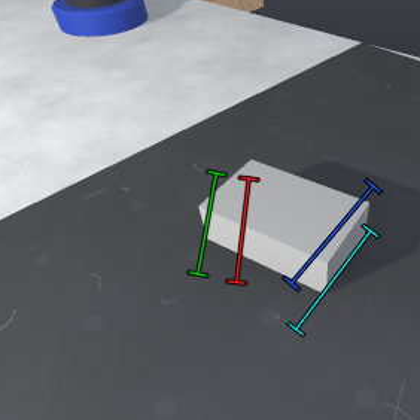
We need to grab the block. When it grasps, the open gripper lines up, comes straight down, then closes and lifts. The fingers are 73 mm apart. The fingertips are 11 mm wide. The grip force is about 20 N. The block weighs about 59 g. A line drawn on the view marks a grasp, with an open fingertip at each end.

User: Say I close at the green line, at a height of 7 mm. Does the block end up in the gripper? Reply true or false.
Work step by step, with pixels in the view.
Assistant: Open fingertips: (216, 173) and (197, 274)
Way in: clear.
The fingers overlap it by 15 mm from their tips.
They meet a corner or a slope.
That's too steep for friction to hold.
Answer: false
